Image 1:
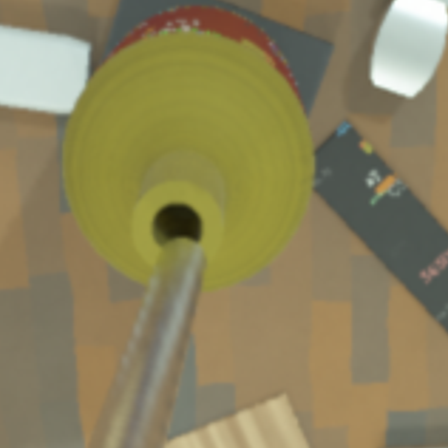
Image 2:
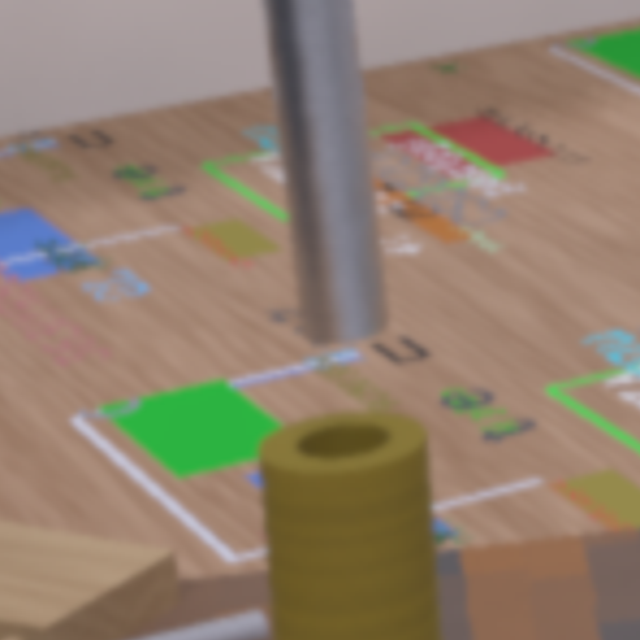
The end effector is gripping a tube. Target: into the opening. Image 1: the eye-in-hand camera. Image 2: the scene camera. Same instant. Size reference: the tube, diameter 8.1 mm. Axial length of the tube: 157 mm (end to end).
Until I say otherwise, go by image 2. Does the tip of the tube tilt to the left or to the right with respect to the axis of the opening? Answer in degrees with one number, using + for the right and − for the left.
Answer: 2
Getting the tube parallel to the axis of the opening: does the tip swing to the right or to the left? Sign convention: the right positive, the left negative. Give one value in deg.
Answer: -2
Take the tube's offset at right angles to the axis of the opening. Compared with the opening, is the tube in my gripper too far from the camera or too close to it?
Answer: It's too close to the camera.
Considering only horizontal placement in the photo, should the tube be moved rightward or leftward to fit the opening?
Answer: It should be moved leftward.
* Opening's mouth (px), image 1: x=177, y=228
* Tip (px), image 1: x=182, y=263
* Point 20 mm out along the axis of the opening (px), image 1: x=172, y=255
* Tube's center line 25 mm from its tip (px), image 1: x=169, y=304
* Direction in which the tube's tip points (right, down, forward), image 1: [0.04, -0.45, 0.89]
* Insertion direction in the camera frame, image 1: [0.00, -0.44, 0.90]
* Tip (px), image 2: x=346, y=328
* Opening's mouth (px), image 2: x=343, y=440
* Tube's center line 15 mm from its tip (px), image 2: x=327, y=171
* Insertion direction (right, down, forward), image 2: [0.03, 0.98, 0.20]
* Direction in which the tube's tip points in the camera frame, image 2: [0.07, 0.97, 0.21]
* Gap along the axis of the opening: 12 mm
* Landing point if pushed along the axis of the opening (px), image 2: x=355, y=451
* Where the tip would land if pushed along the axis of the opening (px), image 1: x=184, y=246
